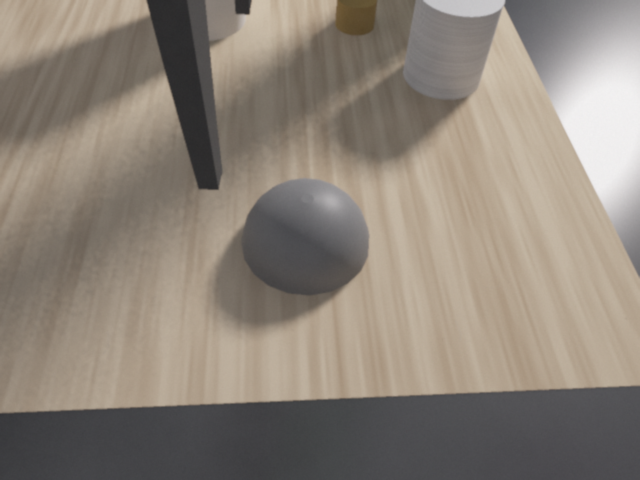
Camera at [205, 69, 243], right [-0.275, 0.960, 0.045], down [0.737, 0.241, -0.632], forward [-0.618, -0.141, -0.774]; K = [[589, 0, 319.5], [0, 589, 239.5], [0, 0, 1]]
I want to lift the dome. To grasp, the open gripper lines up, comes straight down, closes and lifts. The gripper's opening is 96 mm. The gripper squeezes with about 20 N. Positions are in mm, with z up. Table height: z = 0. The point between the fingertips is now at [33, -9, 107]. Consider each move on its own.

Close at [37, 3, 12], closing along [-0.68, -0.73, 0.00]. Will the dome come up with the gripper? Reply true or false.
false

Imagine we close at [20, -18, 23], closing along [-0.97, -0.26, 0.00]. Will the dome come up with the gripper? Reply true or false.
false

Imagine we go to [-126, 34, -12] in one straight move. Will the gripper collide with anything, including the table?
Yes.

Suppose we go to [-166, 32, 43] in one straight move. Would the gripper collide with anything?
No
